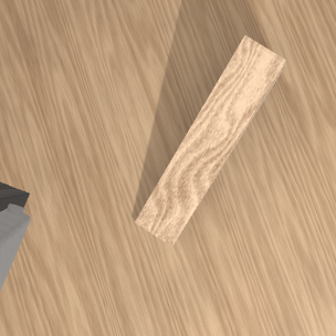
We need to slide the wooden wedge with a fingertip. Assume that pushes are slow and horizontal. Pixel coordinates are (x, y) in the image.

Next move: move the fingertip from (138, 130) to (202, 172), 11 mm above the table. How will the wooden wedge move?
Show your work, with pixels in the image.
In the image, it goes mostly right.
The center of mass is at (224, 119).
The push's line passes below the center of mass.
Pushing right, below the center of mass, turns it counterclockwise.
Answer: It slides, and turns counterclockwise by about 25° (seen from above).
